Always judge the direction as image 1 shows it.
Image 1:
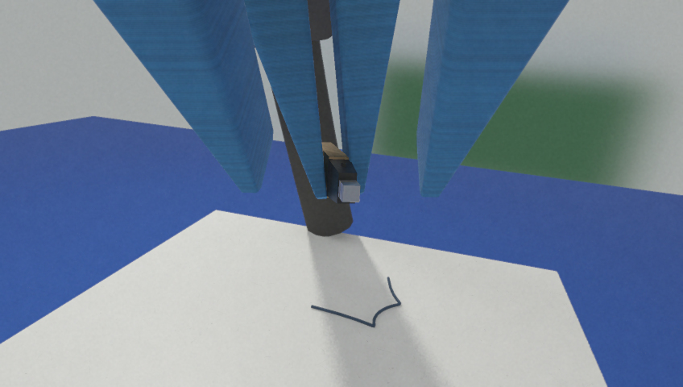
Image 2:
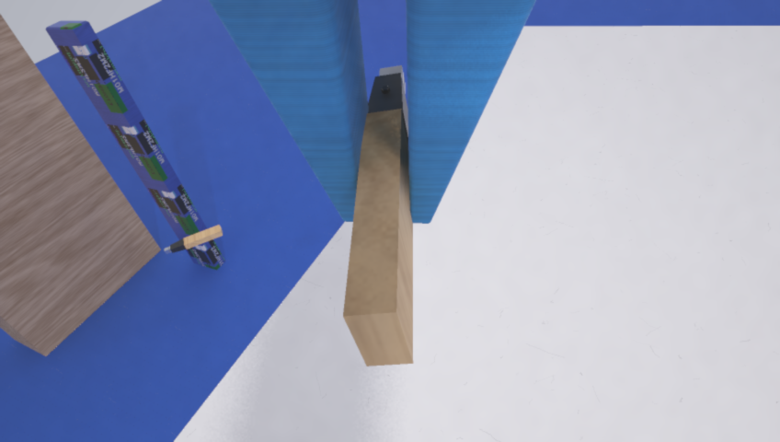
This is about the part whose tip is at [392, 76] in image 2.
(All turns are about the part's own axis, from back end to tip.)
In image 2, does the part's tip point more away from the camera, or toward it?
away
